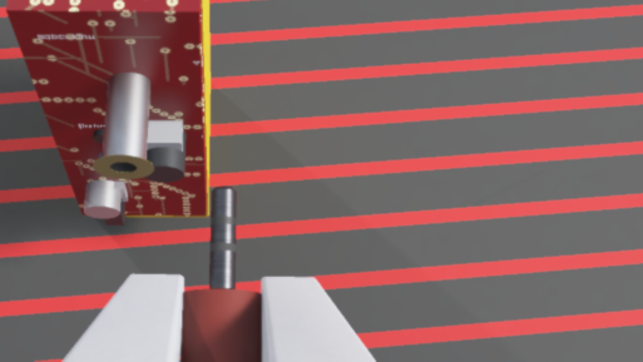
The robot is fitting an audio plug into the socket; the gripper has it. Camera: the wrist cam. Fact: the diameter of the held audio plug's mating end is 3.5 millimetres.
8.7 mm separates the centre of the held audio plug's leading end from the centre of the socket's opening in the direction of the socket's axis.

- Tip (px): (224, 188)
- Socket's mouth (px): (123, 167)
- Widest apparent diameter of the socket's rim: 27 px
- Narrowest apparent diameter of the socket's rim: 11 px
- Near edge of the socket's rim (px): (123, 161)
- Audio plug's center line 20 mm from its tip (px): (221, 341)
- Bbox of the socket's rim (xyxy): [109, 161, 136, 172]
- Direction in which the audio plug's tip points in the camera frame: [0.02, -0.92, 0.40]
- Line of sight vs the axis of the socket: 66.9 degrees
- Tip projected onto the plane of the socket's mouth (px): (224, 131)

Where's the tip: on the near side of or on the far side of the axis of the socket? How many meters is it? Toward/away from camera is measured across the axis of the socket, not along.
Near side, 0.0142 m

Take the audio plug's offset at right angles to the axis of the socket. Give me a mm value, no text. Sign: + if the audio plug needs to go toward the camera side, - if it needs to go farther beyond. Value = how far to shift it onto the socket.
-14.2

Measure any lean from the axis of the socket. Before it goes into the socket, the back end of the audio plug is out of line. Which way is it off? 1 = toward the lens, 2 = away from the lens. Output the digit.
2

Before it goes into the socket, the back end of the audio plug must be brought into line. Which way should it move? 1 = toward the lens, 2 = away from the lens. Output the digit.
1

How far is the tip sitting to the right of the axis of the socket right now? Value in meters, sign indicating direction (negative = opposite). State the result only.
0.0148

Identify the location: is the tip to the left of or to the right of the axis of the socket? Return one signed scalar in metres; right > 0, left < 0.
0.0148
